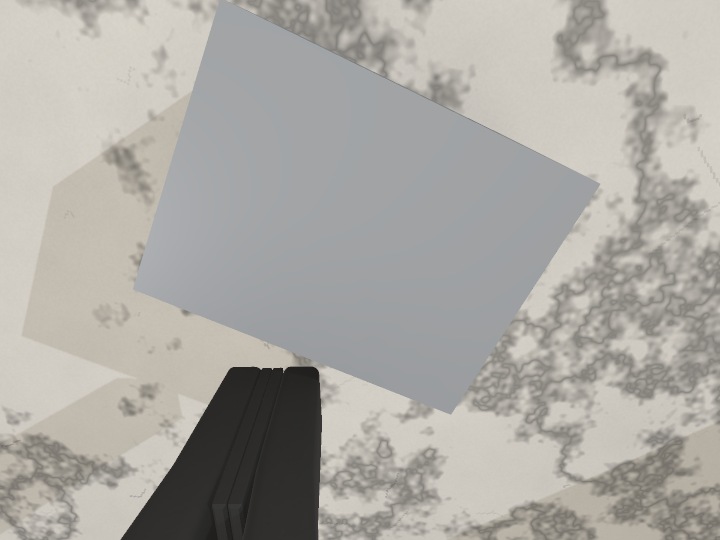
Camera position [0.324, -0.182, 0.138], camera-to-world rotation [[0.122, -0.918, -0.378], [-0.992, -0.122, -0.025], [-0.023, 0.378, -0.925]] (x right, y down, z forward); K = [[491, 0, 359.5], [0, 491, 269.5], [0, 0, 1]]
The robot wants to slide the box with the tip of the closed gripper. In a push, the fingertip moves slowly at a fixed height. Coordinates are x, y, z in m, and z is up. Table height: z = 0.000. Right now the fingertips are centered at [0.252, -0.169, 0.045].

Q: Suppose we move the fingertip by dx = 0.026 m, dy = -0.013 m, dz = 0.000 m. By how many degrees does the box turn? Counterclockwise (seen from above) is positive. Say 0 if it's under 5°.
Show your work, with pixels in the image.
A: The push goes from [276, 398] to [346, 302].
In the image, it goes mostly up.
The center of mass is at [358, 200]. Projected to the push's height, it's at [356, 220].
The push's line passes right of the center of mass.
Pushing up, right of the center of mass, turns it counterclockwise.
Answer: 18
